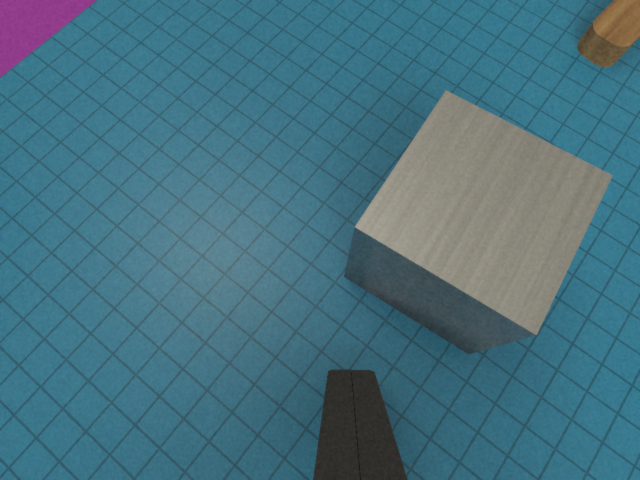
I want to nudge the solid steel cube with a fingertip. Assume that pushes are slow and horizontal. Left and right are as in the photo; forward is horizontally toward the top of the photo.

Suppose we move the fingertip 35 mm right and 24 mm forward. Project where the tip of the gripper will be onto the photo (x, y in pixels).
[455, 301]

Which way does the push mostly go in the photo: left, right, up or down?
right

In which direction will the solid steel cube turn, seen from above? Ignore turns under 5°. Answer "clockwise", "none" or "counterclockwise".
counterclockwise

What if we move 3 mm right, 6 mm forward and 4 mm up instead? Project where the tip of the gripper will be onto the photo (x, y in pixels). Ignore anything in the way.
[361, 356]
